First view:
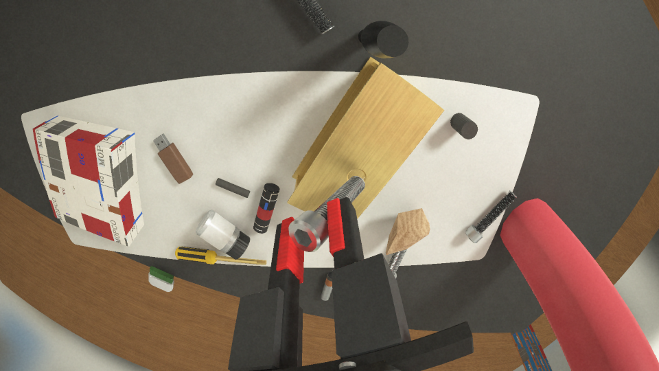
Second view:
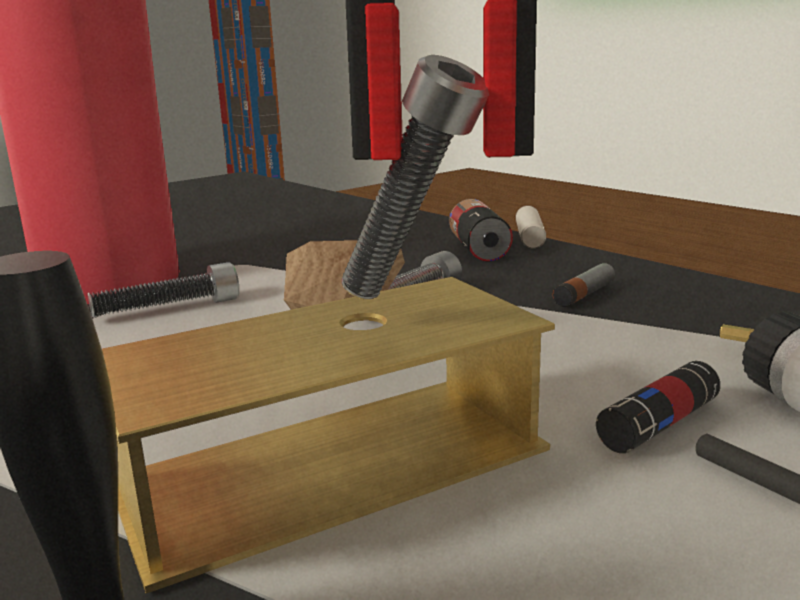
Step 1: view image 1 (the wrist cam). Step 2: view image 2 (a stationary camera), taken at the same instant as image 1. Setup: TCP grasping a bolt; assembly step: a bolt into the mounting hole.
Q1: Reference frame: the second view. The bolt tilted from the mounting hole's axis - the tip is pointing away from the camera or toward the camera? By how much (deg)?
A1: 20° away

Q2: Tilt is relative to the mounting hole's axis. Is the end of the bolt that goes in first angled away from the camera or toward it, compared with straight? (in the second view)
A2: away

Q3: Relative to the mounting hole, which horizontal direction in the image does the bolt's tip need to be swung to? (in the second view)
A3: Right

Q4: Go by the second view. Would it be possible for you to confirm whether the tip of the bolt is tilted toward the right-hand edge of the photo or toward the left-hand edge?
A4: It is tilted toward the left-hand edge.

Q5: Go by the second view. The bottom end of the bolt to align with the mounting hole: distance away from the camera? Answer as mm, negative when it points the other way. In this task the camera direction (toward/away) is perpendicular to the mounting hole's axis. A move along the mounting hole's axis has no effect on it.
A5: +2

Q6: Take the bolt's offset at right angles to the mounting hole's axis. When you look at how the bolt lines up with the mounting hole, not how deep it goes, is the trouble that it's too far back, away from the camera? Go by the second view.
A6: No

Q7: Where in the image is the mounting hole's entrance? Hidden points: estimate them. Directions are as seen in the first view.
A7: [356, 177]

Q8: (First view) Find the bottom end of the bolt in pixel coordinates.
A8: [357, 183]

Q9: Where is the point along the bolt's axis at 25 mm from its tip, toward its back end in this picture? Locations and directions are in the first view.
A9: [341, 199]

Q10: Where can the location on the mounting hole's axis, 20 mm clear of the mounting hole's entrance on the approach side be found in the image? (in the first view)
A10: [359, 192]

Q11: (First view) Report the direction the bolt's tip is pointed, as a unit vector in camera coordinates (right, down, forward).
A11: [0.47, -0.40, 0.79]

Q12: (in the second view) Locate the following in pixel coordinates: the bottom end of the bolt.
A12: [360, 286]

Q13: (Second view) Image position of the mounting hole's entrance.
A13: [363, 321]

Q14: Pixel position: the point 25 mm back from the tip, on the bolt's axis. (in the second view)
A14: [391, 217]

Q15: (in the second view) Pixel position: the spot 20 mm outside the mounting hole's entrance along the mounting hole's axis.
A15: [359, 255]

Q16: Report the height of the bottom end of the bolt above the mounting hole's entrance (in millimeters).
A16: 11

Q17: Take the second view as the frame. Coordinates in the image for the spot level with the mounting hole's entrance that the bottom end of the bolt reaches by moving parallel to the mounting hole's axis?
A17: [362, 323]

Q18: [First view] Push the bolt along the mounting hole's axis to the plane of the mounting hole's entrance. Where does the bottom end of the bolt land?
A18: [355, 175]
